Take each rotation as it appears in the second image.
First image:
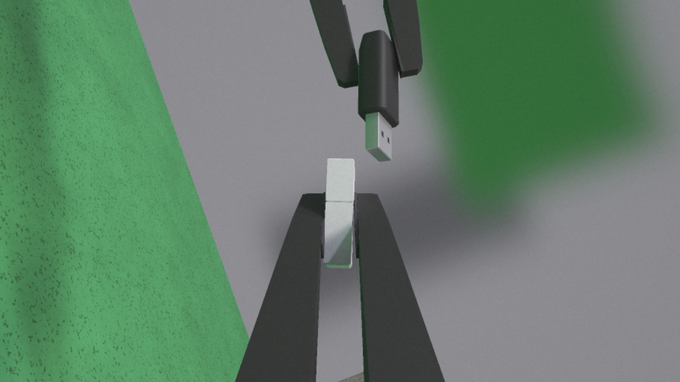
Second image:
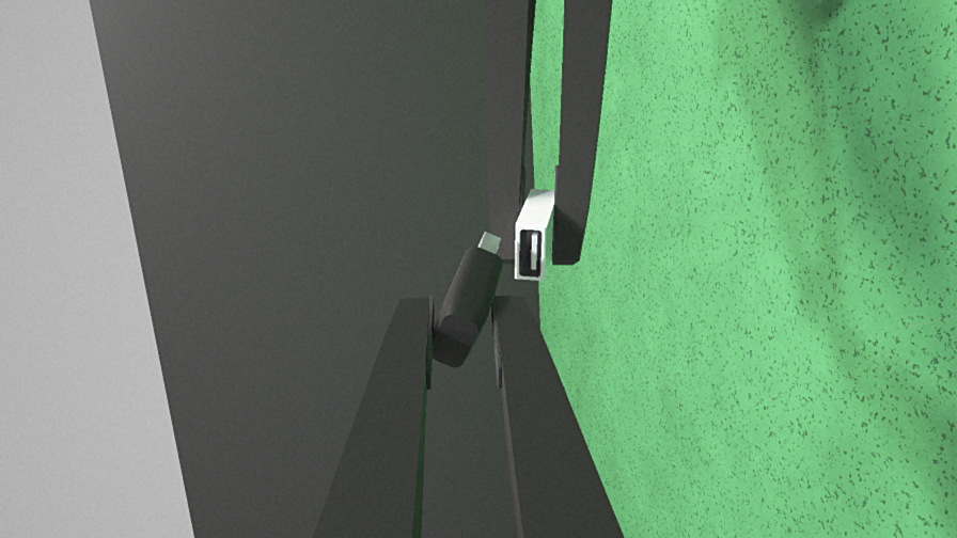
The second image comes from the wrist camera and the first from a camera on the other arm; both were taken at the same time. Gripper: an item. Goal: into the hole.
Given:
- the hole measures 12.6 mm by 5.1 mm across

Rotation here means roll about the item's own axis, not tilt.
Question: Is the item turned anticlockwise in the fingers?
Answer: No
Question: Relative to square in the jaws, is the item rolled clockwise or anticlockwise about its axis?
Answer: Clockwise
